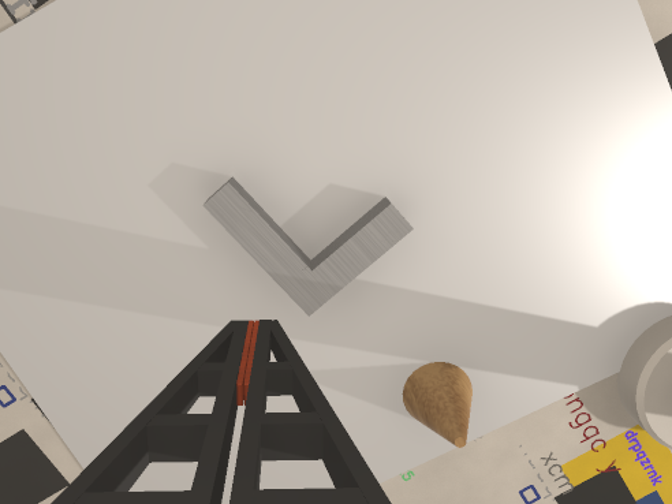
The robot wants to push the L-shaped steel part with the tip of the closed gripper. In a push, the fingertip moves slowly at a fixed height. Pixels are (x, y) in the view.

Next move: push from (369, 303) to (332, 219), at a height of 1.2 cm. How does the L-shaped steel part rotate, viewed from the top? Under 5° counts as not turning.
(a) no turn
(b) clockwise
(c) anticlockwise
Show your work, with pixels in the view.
In the view, it goes mostly up.
The center of mass is at (306, 245).
The push's line passes right of the center of mass.
Pushing up, right of the center of mass, turns it counterclockwise.
Answer: c
